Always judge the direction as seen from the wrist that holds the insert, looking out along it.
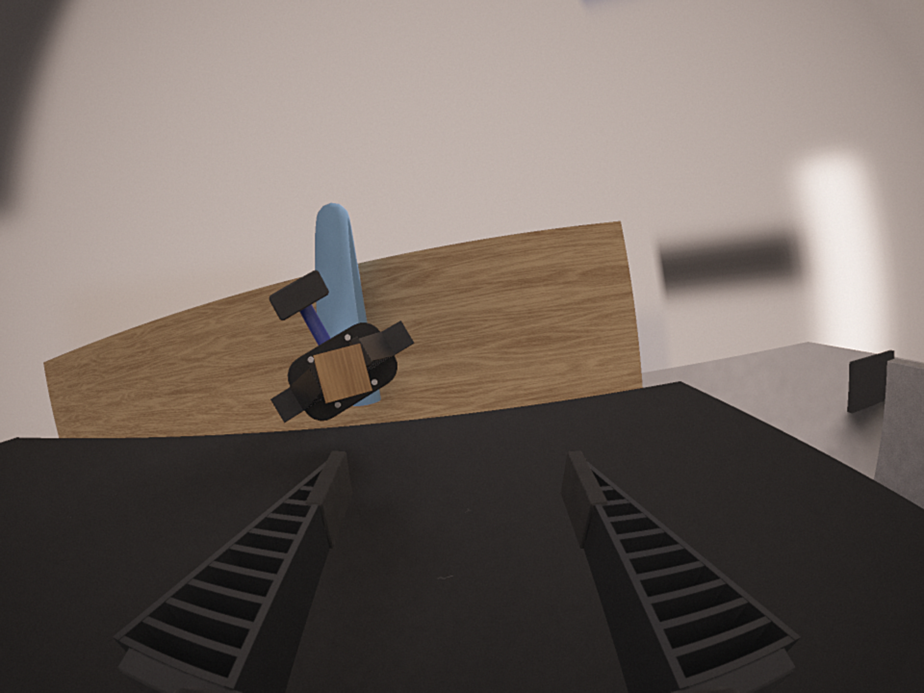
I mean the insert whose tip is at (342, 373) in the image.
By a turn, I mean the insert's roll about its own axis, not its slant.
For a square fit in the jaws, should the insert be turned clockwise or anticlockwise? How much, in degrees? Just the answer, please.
16° clockwise
